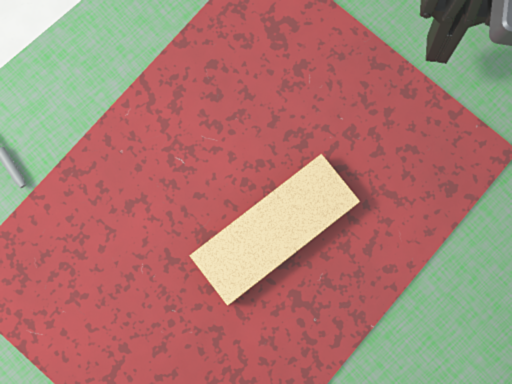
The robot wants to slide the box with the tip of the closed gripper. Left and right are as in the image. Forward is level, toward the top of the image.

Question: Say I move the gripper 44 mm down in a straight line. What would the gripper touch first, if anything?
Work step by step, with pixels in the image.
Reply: Path of the gripper's tip: (436, 49) to (422, 68)
Height above the table: 55 mm to 11 mm
Nothing is in the way.
Answer: Nothing
